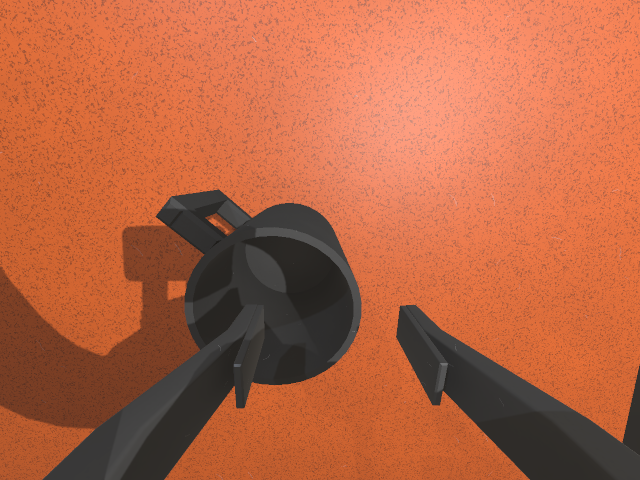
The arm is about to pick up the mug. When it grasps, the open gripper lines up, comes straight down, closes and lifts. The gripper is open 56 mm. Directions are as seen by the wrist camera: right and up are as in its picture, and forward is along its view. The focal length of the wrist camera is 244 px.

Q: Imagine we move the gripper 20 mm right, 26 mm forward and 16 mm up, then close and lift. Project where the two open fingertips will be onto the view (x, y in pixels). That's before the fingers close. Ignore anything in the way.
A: (314, 274) and (419, 275)

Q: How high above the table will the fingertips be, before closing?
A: 67 mm

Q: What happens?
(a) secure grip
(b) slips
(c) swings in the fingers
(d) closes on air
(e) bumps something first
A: a
